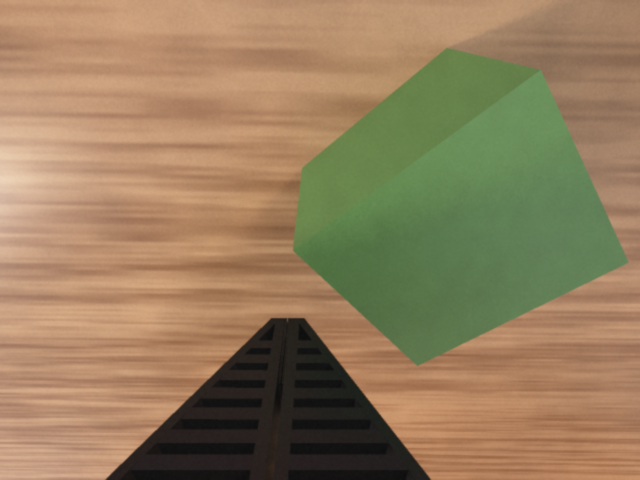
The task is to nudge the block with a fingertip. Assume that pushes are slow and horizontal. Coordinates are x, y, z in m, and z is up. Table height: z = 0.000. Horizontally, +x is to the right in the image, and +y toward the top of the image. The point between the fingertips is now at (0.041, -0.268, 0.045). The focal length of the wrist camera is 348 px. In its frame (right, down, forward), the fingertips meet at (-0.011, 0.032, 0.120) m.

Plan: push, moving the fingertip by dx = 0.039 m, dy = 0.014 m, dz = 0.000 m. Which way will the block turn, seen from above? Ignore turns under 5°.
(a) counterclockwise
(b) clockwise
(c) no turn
a
